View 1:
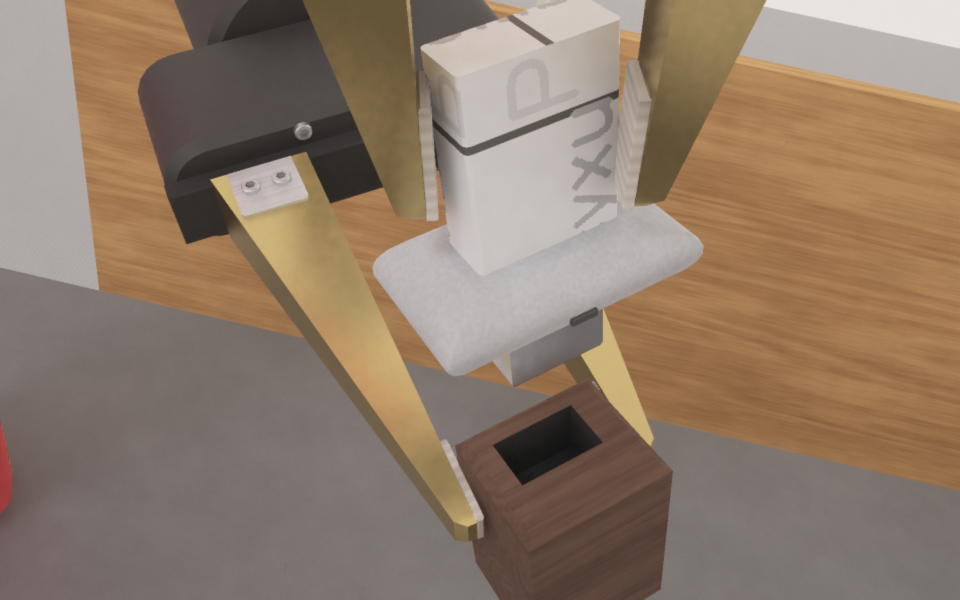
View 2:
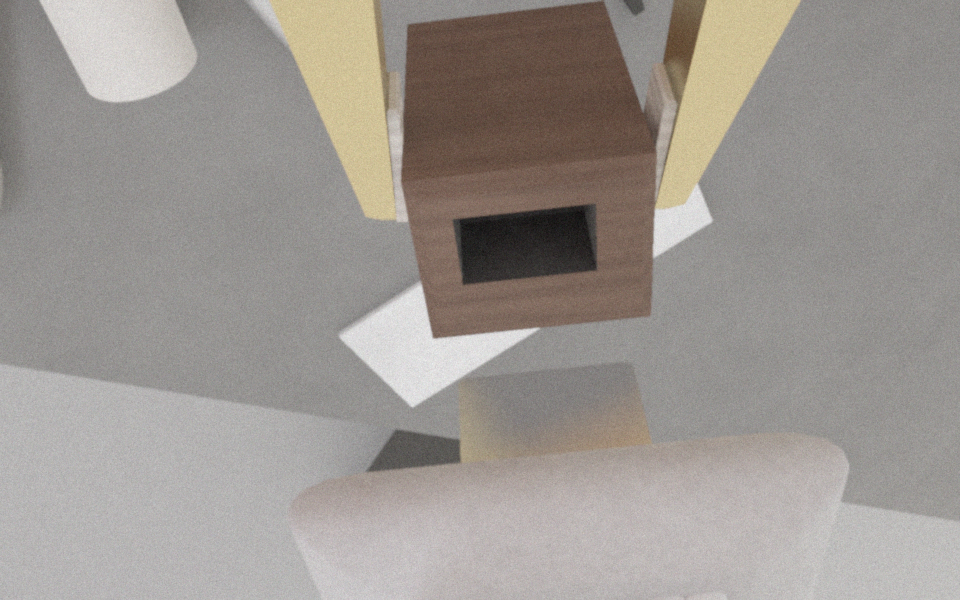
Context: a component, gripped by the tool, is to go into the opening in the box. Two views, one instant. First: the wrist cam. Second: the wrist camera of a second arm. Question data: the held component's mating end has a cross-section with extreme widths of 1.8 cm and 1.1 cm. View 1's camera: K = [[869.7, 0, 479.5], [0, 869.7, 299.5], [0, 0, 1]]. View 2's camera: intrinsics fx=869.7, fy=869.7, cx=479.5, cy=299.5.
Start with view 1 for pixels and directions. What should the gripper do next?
It's lined up and straight, so guide it straight in.
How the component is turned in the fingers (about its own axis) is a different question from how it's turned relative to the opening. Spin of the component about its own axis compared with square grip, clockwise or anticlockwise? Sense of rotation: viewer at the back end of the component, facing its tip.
Anticlockwise
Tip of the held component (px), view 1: [541, 347]
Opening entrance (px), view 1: [547, 443]
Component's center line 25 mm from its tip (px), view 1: [534, 233]
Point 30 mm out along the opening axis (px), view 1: [540, 335]
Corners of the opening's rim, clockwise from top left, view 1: [492, 445], [570, 405], [603, 442], [522, 485]
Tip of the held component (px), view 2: [547, 403]
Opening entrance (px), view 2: [526, 245]
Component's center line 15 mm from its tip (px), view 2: [563, 523]
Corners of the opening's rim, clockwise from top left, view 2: [452, 219], [596, 203], [597, 270], [462, 285]
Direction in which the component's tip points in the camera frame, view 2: [-0.04, -0.67, 0.74]
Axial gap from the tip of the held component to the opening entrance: 26.9 mm
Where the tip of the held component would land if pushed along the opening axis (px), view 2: [526, 245]
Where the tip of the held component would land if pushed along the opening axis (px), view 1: [547, 443]
